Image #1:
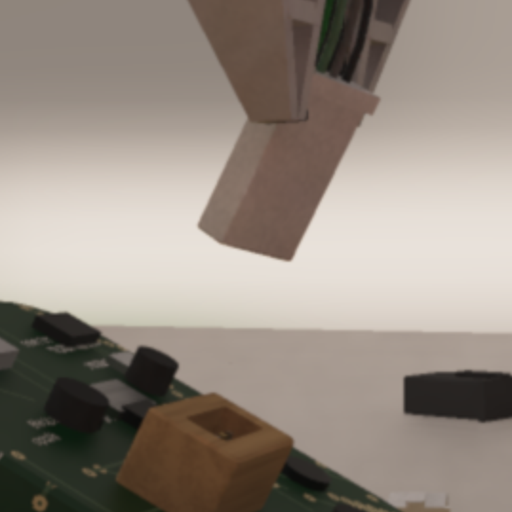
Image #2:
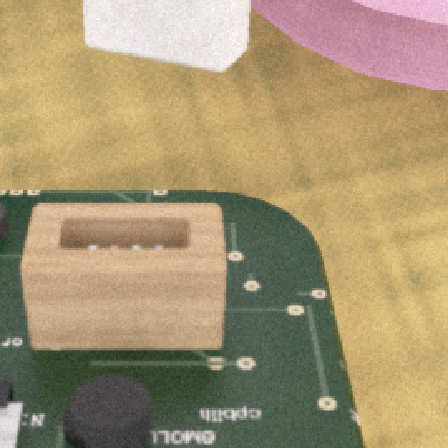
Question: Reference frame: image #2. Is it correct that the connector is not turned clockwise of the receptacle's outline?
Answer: No
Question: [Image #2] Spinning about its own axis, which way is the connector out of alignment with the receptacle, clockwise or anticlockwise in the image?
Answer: It's out clockwise.
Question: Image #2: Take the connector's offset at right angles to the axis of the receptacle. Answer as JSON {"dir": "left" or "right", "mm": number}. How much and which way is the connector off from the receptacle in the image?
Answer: {"dir": "right", "mm": 3.5}
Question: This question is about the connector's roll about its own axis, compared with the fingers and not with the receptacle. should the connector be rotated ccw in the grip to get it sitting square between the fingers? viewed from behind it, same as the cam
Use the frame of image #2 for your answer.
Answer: yes
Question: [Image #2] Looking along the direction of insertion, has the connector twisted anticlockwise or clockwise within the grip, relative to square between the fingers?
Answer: clockwise
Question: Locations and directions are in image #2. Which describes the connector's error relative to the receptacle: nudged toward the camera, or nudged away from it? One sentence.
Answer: It's nudged toward the camera.
